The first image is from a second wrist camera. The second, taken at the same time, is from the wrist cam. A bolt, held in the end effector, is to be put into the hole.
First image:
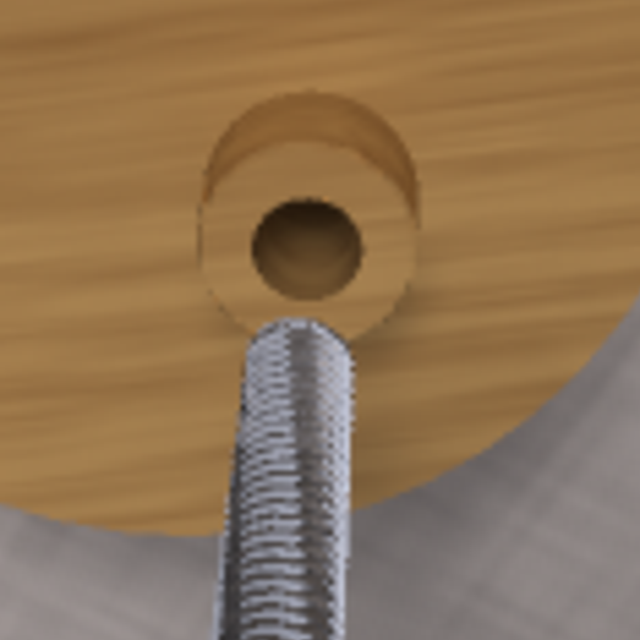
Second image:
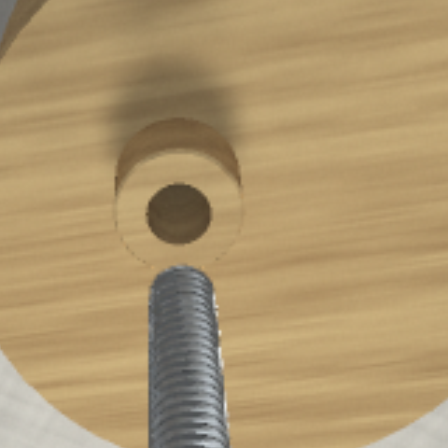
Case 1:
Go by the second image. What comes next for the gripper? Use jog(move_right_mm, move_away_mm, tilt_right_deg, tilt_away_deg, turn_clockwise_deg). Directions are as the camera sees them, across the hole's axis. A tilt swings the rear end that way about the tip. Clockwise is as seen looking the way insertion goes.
jog(0.0, -0.3, 0, 0, 0)
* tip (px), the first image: [299, 363]
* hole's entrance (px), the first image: [307, 250]
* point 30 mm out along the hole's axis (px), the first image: [294, 446]
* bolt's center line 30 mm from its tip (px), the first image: [279, 602]
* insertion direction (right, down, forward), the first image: [0.02, -0.64, 0.77]
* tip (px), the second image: [181, 293]
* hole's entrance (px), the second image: [178, 215]
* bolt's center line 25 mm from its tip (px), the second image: [188, 427]
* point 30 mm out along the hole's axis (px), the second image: [183, 345]
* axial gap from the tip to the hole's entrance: 19 mm
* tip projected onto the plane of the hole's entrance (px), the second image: [178, 217]
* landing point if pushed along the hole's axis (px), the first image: [307, 247]
